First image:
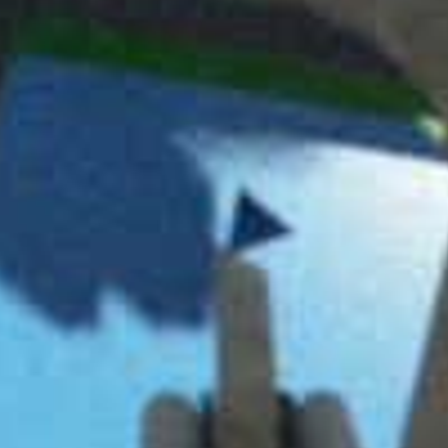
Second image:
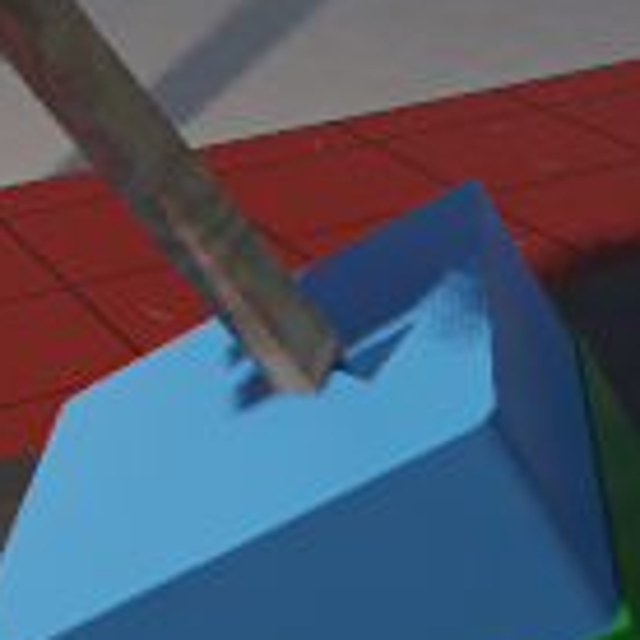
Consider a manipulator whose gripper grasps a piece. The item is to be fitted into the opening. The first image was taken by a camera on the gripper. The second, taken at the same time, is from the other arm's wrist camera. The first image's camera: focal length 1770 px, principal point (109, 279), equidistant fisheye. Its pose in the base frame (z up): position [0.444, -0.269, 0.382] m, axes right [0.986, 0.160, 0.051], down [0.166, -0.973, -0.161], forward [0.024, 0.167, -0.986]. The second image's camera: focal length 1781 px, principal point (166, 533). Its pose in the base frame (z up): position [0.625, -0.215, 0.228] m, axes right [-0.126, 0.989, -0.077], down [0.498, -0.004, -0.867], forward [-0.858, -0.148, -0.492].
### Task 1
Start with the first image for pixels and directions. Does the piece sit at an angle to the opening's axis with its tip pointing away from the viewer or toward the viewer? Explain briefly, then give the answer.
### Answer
If it were straight, the piece would be seen about 19° from end-on
It's seen about 24° from end-on
Its rear end leans 24 - 19 = 5° away from the viewer, so its tip points toward the viewer
Answer: Toward
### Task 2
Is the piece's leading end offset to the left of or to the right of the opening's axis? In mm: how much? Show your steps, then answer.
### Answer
Tip at (231, 270), opening at (253, 225)
Gap along the axis ≈ 0.6 mm
Pushed straight in, it lands at (231, 269)
Its miss has a component of 27.5 px to the left
Scale that way ≈ 7.6 px/mm
Offset = 27.5 / 7.6 = 3.6 mm
Answer: 3.6 mm left
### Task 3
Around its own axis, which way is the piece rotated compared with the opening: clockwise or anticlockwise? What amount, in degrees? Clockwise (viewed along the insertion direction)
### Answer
10 degrees anticlockwise
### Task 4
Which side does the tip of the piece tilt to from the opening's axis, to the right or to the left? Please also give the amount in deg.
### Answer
1 degree right
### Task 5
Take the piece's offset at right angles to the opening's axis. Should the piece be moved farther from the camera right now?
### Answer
No
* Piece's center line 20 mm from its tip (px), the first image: (234, 338)
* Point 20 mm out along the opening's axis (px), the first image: (261, 275)
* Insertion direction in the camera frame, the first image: [0.03, -0.33, 0.94]
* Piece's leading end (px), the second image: (311, 374)
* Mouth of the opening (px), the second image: (371, 356)
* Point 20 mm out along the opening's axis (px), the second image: (263, 184)
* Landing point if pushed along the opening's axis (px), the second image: (314, 379)
